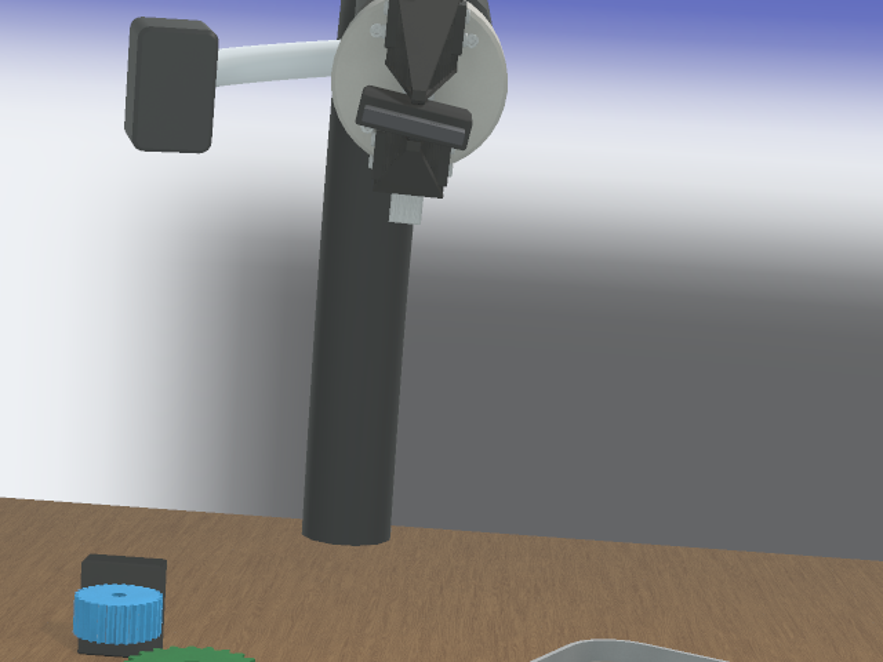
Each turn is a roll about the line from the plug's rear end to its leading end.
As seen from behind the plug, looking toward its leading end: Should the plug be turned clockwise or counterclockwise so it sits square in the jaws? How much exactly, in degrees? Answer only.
Clockwise, 8°
